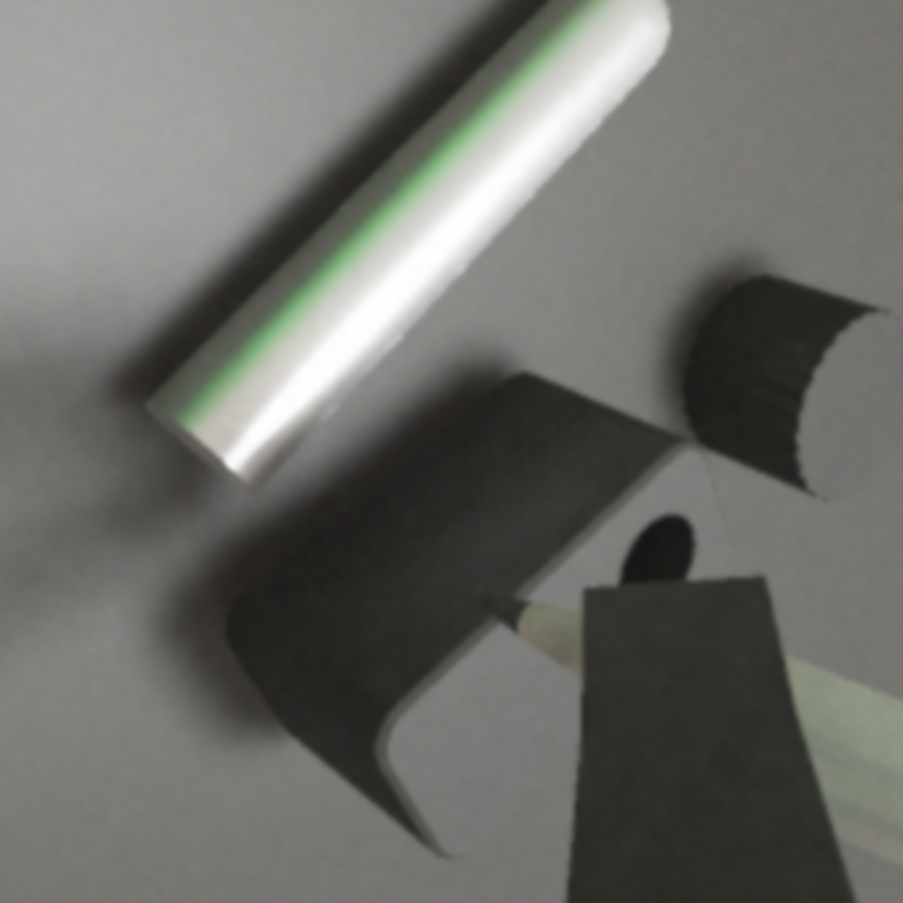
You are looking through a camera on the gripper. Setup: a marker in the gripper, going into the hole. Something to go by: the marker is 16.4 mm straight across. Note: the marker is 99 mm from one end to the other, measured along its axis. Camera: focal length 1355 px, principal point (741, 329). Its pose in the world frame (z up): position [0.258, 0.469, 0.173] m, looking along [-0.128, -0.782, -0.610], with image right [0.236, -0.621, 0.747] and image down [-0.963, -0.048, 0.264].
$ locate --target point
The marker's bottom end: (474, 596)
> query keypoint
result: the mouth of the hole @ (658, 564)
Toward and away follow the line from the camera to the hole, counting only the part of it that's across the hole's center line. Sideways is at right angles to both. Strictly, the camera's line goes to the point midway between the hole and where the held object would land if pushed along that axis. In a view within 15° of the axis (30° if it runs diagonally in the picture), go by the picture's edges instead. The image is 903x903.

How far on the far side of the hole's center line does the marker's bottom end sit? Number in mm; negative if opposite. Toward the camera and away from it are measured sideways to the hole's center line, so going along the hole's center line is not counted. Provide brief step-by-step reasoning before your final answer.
Leading end at (474, 596), hole at (658, 564)
Gap along the axis ≈ 2.6 mm
Pushed straight in, it lands at (462, 589)
Its miss has a component of 157.4 px towards the camera
Scale that way ≈ 4.34 px/mm
Offset = 157.4 / 4.34 = 36.3 mm
=> -36.3
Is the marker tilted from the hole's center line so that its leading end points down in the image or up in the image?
down
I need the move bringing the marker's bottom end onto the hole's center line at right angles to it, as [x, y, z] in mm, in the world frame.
[-0.2, -40.0, 0.0]
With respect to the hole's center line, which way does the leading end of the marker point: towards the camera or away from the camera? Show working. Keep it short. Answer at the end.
If it were straight, the marker would be seen about 47° from end-on
It's seen about 54° from end-on
Its back end leans 54 - 47 = 7° away from the camera, so its leading end points towards the camera
=> towards
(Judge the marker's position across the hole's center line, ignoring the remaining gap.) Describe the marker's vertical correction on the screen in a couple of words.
Move it up
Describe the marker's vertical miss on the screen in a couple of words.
Too far down
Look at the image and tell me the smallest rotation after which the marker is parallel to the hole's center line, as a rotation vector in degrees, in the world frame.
[-9, -2, 0]
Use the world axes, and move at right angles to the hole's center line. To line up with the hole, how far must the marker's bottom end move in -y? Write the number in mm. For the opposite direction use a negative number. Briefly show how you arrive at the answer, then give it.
Move down in the image ≈ -16.8 mm, along [-0.91, 0.42, 0.00]
Move away from the camera ≈ 36.3 mm, along [-0.42, -0.91, 0.00]
y: -16.8 × 0.42 + 36.3 × -0.91 = -40.1 mm
=> 40.1
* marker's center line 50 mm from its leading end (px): (793, 734)
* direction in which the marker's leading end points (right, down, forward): [-0.85, -0.23, 0.48]
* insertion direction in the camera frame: [-0.75, -0.26, 0.61]
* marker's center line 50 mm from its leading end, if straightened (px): (752, 766)
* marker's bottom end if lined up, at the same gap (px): (670, 571)
